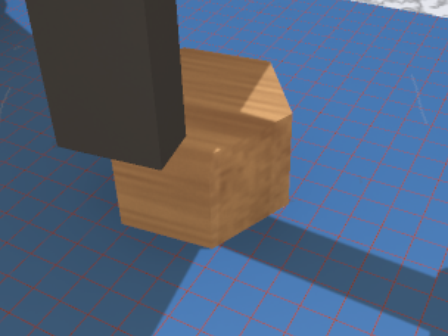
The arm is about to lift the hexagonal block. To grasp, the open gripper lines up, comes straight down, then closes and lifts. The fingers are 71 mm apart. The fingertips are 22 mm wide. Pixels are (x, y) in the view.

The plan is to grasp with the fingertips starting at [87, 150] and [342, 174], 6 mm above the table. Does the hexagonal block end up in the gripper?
Yes.
